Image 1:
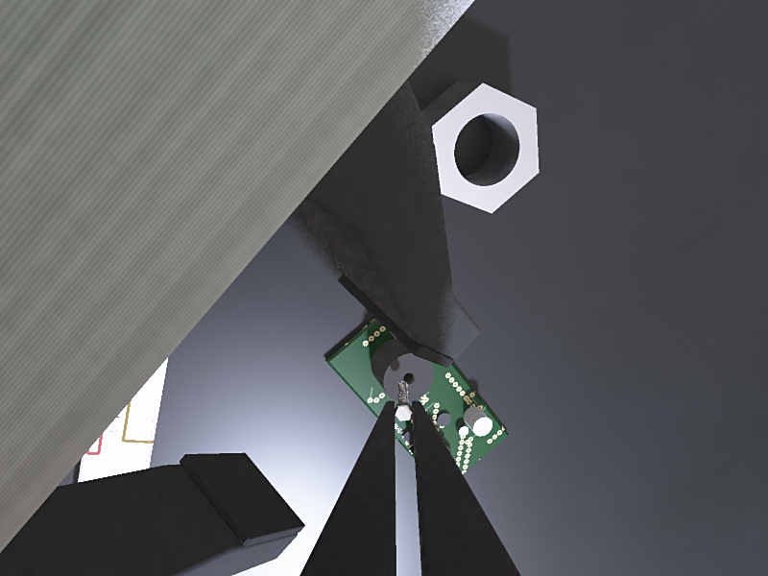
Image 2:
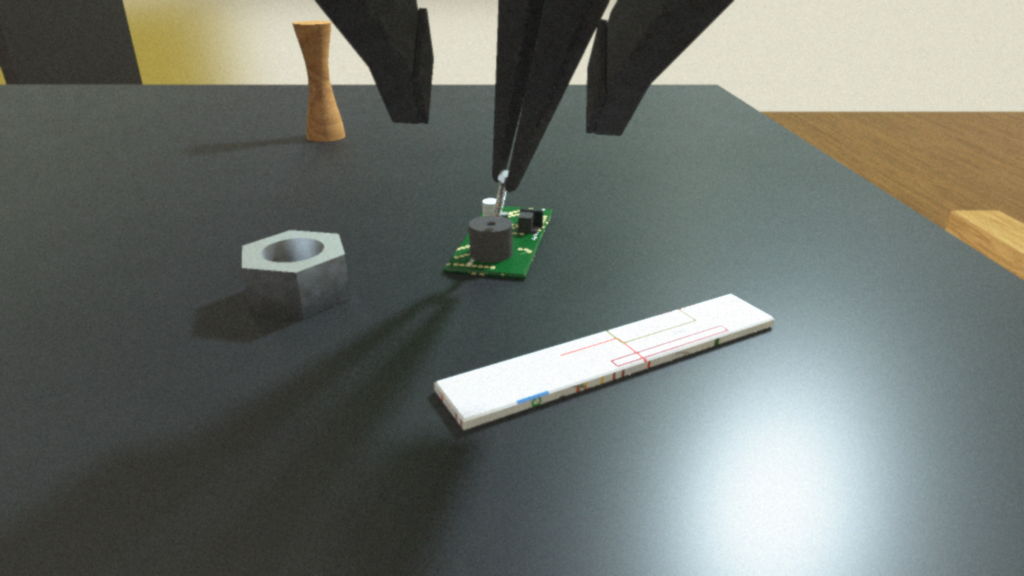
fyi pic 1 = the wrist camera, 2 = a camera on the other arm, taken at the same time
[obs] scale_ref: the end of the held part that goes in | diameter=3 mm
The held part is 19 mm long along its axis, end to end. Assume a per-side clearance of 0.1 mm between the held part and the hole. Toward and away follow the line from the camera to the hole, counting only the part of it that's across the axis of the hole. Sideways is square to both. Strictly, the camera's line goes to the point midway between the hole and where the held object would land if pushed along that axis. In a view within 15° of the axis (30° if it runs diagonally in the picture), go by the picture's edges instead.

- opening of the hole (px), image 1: [409, 378]
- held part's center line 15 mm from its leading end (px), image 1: [403, 407]
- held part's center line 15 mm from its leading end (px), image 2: [504, 182]
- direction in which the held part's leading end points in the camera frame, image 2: [-0.20, 0.73, 0.65]
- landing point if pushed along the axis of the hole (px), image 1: [397, 379]
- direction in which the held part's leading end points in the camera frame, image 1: [0.01, -0.29, 0.96]
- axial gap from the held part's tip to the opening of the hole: 4.4 mm
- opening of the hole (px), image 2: [490, 223]
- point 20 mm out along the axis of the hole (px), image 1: [433, 407]
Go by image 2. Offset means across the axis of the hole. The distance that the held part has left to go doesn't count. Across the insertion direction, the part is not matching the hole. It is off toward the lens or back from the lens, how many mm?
Toward the lens, 3.0 mm.
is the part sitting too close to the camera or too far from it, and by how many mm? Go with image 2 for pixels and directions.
too close to the camera, 3.0 mm
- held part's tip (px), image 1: [402, 385]
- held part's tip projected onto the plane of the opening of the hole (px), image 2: [496, 226]
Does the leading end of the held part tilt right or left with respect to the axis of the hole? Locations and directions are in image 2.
left
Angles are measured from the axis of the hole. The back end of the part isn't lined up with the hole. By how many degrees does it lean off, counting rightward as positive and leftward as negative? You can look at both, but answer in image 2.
+11°
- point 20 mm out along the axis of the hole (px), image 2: [489, 172]
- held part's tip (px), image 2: [496, 215]
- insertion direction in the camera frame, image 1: [-0.32, -0.30, 0.90]
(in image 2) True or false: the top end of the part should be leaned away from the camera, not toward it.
True
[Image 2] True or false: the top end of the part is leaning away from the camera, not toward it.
False
